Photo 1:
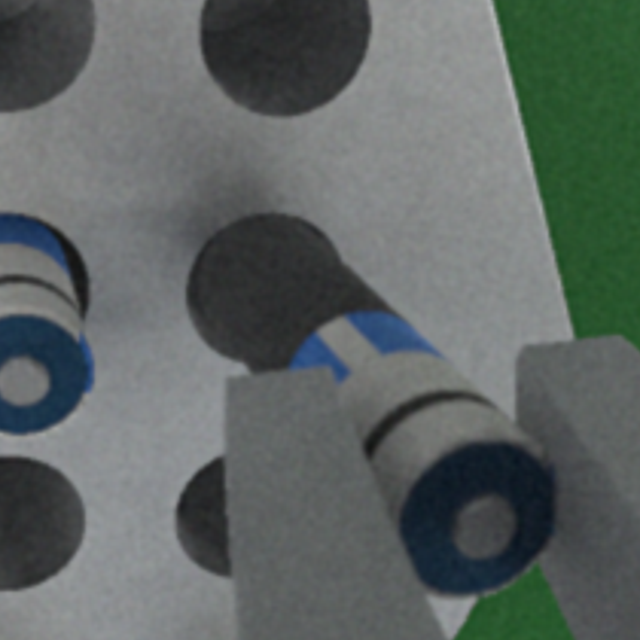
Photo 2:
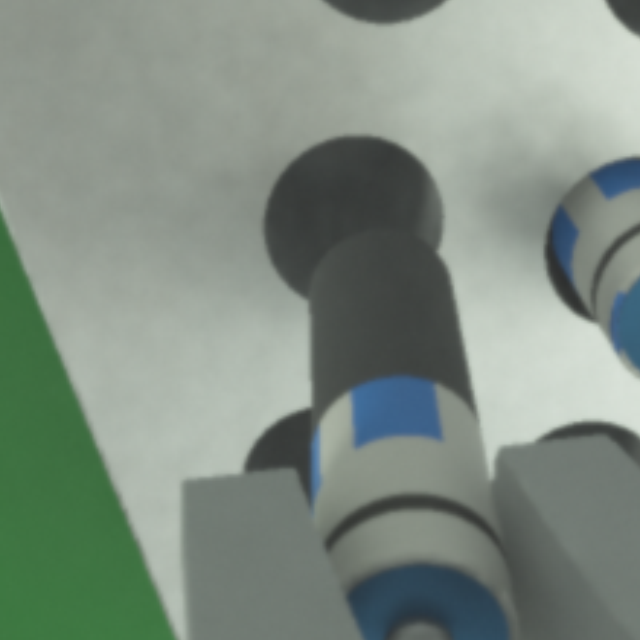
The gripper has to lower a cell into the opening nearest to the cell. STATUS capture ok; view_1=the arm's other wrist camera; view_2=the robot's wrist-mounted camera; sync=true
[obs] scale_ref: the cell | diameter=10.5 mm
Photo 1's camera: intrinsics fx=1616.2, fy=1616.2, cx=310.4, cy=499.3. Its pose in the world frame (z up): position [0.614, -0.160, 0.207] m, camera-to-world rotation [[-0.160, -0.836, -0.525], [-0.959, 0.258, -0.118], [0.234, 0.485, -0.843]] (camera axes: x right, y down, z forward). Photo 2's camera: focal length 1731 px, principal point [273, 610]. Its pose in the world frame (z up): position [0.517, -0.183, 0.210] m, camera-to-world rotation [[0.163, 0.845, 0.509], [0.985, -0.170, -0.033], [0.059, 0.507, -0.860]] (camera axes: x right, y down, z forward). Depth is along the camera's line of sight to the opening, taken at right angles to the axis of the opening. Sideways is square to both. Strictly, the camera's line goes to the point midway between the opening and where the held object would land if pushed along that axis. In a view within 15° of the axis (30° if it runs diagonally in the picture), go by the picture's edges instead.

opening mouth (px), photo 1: [266, 290]
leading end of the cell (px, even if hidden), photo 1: [261, 276]
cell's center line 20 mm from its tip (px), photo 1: [341, 366]
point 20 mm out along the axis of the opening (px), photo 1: [324, 394]
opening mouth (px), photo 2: [354, 225]
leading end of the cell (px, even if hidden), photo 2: [380, 295]
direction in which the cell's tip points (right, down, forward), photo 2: [0.01, -0.56, 0.83]
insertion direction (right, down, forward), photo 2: [-0.06, -0.51, 0.86]
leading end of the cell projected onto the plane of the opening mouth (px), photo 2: [372, 270]
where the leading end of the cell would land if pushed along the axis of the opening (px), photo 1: [247, 252]

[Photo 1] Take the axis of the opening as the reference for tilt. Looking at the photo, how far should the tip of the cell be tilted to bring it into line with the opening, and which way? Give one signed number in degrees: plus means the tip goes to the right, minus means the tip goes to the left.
5.0°

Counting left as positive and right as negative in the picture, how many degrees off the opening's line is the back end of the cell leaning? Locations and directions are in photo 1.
-5.0°

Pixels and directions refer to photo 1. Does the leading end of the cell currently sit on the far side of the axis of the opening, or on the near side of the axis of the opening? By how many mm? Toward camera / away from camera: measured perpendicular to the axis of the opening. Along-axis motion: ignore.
3.8 mm to the near side

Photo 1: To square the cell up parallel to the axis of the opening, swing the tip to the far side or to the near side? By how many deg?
1.3° to the near side

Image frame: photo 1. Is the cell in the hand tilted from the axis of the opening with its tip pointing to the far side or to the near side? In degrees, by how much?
1.3° to the far side
